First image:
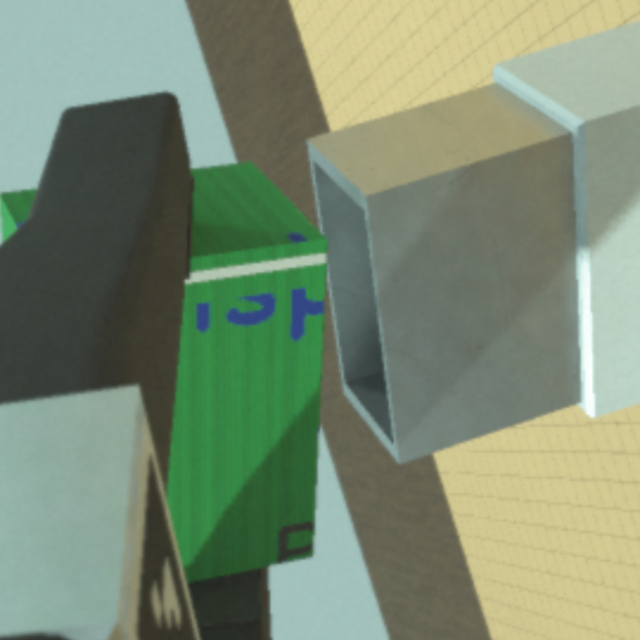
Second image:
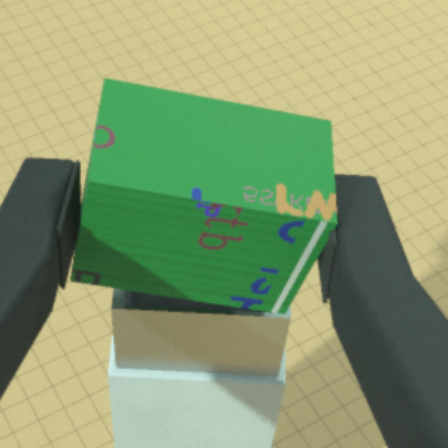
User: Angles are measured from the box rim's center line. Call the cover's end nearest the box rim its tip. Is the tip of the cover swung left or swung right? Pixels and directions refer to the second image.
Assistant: It's swung left.
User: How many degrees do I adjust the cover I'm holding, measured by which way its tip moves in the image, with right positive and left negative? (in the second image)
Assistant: 10°
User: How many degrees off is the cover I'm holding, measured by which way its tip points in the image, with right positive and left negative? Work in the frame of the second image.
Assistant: -10°
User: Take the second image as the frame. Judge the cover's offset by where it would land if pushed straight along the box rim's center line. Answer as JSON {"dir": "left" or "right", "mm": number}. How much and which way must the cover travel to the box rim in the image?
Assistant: {"dir": "right", "mm": 4.0}
